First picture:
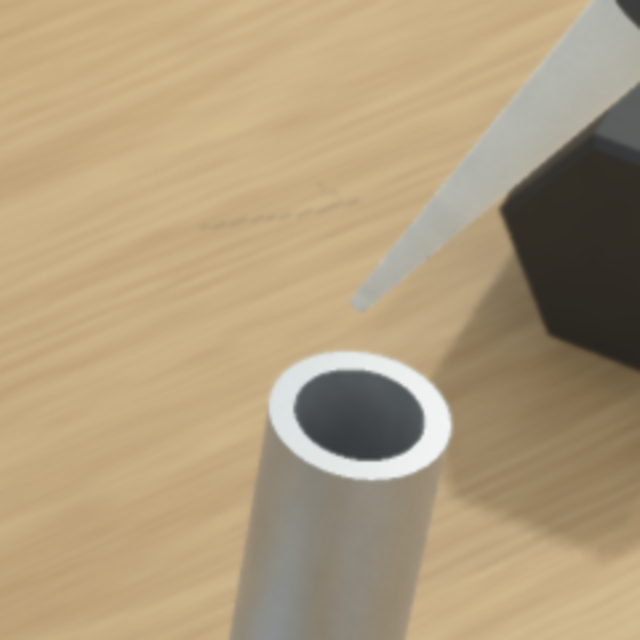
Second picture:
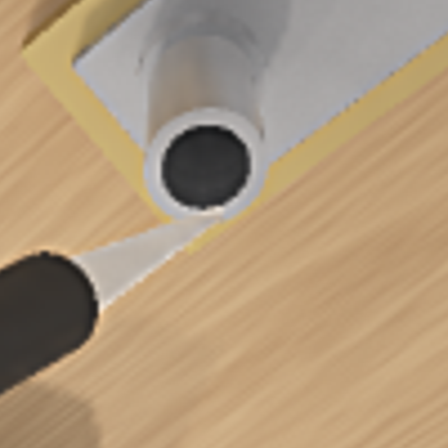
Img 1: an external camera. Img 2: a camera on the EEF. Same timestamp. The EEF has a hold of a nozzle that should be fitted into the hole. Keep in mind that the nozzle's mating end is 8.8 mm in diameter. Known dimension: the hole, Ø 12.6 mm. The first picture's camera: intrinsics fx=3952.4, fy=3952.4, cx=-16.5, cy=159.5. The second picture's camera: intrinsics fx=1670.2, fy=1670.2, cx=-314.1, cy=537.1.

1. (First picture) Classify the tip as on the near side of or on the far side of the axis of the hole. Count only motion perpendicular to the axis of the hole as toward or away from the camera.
far side

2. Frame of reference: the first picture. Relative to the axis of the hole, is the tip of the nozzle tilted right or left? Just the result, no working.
left

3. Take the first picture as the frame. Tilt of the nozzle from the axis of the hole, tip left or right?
left

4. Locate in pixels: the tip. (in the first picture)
[358, 304]

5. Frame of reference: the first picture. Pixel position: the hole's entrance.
[359, 414]

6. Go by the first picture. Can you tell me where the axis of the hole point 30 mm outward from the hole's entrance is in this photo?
[405, 175]

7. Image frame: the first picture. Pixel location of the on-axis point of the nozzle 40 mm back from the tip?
[611, 46]

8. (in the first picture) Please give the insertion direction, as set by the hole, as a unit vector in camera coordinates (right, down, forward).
[-0.08, 0.76, 0.65]

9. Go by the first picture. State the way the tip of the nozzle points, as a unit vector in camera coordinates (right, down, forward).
[-0.49, 0.59, 0.64]

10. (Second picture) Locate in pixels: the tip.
[219, 212]

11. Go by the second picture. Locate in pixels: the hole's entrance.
[205, 167]

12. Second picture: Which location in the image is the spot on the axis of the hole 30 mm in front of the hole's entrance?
[209, 233]

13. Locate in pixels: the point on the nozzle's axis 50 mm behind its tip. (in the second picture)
[39, 309]

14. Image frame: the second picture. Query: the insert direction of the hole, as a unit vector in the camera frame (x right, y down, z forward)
[0.25, -0.47, 0.85]

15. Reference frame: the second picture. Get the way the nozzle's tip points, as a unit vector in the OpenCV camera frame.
[0.65, -0.37, 0.67]

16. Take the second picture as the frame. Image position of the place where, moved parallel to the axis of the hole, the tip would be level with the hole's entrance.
[217, 189]

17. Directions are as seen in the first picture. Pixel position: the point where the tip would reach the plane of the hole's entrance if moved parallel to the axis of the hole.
[342, 388]
